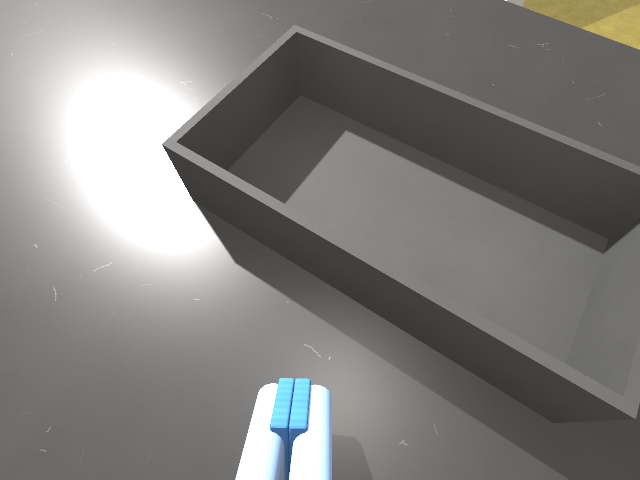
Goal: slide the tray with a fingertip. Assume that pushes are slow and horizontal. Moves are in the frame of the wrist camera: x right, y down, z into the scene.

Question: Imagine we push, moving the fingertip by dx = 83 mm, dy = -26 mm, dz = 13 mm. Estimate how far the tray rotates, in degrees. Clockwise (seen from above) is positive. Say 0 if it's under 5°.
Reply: -17

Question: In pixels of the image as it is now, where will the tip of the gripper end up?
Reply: (514, 325)

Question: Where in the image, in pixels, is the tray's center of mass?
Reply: (402, 203)

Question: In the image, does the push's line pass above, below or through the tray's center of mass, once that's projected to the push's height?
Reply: Below it

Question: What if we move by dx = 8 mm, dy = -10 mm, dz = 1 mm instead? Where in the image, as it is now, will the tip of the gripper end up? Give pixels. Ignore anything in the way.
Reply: (317, 378)

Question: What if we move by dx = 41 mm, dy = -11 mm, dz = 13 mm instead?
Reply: (403, 364)

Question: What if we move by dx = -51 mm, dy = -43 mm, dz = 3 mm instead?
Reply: (152, 283)
